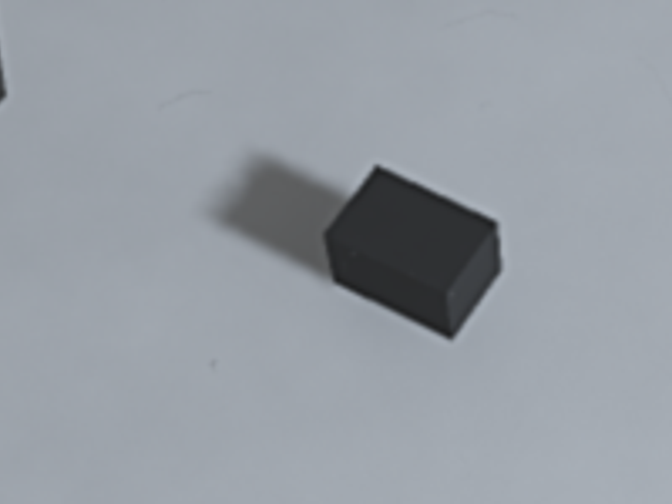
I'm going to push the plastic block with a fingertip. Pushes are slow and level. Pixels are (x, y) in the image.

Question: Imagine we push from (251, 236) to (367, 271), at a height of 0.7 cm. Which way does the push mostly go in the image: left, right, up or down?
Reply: right

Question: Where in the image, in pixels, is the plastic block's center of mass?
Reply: (414, 252)

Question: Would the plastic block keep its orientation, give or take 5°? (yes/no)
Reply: no
